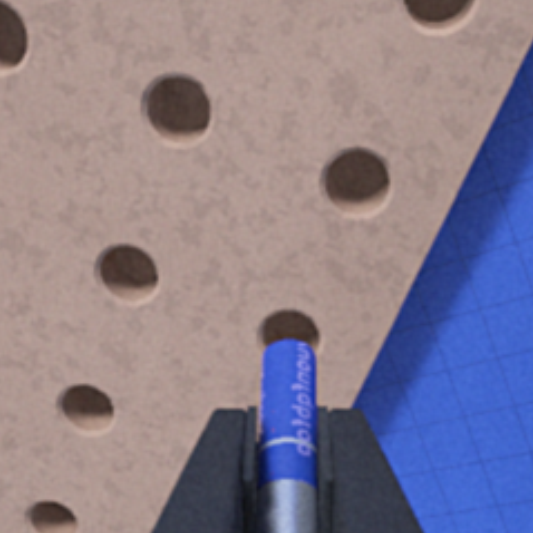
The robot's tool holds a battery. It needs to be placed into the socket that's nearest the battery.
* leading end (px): (289, 356)
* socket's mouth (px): (290, 339)
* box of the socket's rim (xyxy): [260, 312, 319, 365]
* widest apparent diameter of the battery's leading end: 52 px
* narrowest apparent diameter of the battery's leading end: 34 px
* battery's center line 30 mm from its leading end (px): (287, 489)
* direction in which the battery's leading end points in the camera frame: [0.01, -0.73, 0.68]
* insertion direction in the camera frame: [0.12, -0.45, 0.89]
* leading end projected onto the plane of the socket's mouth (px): (298, 323)
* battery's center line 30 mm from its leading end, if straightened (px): (266, 445)
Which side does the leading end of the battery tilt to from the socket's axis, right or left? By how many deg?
left, 10°
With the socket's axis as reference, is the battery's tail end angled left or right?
right
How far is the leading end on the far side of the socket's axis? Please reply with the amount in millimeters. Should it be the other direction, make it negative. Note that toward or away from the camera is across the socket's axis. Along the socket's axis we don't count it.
-4
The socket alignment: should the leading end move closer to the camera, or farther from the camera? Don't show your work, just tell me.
farther
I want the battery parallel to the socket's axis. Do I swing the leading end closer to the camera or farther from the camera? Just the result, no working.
farther
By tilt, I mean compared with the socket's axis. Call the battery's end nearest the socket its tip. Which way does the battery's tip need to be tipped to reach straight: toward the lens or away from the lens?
Away from the lens, by 18°.
